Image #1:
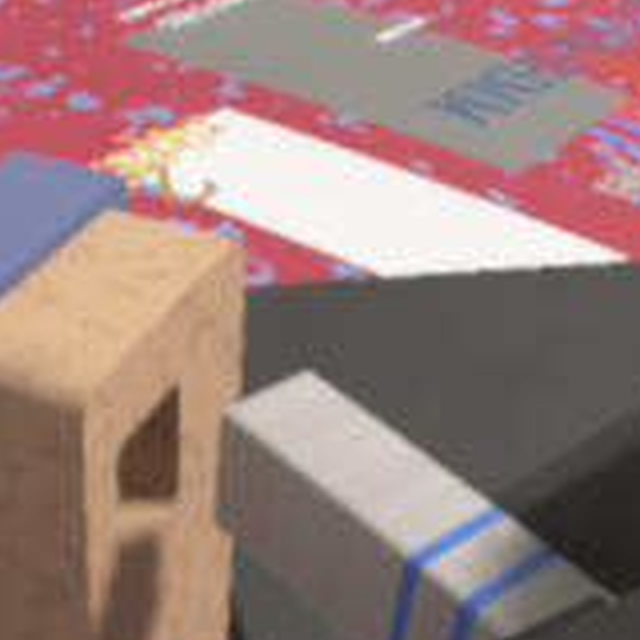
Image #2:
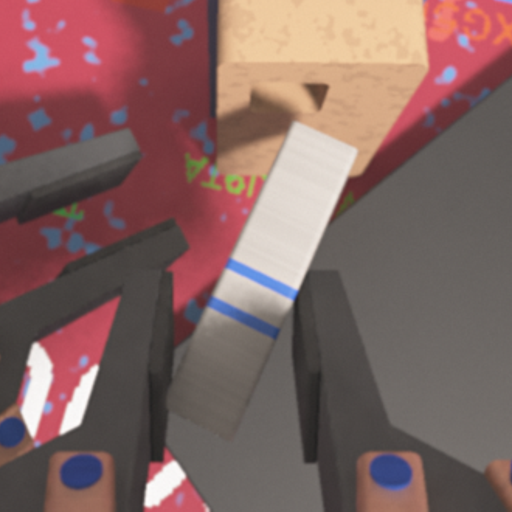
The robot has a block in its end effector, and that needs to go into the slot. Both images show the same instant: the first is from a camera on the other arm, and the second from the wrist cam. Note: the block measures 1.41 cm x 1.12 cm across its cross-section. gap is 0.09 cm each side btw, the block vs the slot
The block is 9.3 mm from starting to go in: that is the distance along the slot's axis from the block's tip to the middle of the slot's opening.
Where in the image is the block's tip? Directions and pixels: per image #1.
[261, 449]
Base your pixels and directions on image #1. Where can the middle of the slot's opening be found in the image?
[149, 478]
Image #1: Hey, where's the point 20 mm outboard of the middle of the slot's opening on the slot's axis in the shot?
[344, 543]
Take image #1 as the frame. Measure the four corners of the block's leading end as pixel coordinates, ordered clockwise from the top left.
[220, 410], [312, 368], [298, 482], [212, 527]
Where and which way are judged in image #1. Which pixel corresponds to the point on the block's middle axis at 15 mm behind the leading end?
[372, 536]
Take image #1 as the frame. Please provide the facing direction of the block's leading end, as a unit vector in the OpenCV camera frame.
[-0.60, -0.56, 0.58]
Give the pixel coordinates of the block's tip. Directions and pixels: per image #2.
[321, 145]
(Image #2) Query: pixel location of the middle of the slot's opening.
[287, 98]
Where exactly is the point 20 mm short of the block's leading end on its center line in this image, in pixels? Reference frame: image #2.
[270, 258]
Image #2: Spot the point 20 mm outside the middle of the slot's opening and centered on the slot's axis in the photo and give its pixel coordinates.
[290, 215]
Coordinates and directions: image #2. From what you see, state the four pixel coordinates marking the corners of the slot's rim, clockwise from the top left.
[251, 82], [331, 82], [320, 113], [248, 112]
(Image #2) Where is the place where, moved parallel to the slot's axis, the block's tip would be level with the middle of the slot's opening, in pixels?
[319, 91]
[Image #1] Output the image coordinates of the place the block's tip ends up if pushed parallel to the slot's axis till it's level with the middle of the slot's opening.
[173, 421]
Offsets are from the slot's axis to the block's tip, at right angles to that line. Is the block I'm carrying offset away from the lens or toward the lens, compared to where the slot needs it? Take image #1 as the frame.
It's offset away from the lens.
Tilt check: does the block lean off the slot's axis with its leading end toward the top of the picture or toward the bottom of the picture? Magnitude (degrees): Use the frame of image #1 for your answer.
18 degrees up
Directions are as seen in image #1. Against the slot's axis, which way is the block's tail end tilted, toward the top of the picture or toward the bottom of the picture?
down
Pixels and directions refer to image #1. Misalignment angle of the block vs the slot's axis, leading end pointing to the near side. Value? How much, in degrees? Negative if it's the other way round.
-18
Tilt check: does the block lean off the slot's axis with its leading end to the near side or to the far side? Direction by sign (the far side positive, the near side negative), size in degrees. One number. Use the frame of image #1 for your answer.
18
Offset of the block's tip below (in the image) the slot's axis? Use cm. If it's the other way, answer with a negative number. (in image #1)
-0.59
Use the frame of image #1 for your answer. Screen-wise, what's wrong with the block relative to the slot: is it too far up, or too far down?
It's too far up on the screen.
